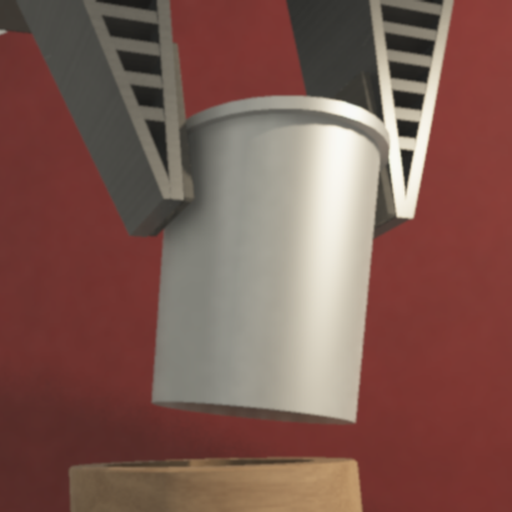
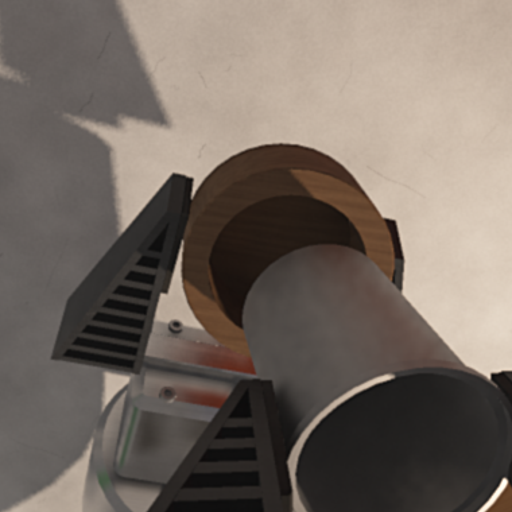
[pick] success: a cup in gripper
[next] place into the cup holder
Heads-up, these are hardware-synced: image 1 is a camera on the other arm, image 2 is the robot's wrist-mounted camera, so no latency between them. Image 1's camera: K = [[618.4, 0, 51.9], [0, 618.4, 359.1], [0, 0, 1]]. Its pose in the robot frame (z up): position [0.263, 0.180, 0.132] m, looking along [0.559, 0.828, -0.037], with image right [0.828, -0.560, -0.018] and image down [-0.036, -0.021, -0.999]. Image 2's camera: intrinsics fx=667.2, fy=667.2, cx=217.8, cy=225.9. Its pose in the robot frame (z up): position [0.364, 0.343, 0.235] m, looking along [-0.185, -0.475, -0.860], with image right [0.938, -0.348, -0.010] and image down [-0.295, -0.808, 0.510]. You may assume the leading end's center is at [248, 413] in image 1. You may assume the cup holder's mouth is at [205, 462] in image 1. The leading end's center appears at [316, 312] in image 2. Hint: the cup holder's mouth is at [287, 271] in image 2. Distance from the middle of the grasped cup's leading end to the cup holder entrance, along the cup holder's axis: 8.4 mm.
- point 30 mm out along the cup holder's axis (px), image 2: [306, 337]
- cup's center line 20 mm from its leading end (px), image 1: [257, 301]
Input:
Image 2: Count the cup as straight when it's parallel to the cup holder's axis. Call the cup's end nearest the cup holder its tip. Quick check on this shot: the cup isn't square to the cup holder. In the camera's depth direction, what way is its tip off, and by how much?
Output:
Toward the camera, 5.9°
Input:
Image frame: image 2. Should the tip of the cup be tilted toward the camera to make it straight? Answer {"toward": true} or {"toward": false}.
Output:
{"toward": false}
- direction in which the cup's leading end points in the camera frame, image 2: [-0.15, -0.41, 0.90]
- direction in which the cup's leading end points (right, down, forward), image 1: [-0.12, 0.99, -0.11]
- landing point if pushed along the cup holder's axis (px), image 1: [252, 462]
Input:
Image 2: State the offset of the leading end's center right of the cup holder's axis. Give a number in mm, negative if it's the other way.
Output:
3.5
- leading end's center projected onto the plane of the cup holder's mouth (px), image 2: [311, 295]
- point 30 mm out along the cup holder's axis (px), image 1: [194, 299]
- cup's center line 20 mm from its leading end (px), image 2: [346, 366]
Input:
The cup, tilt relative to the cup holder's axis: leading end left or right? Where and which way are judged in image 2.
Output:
left
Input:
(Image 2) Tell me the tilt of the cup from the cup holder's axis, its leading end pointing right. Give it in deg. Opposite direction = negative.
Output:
-6.4
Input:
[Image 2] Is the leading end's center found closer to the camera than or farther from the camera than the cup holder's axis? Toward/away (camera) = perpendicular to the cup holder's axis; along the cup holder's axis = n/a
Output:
farther
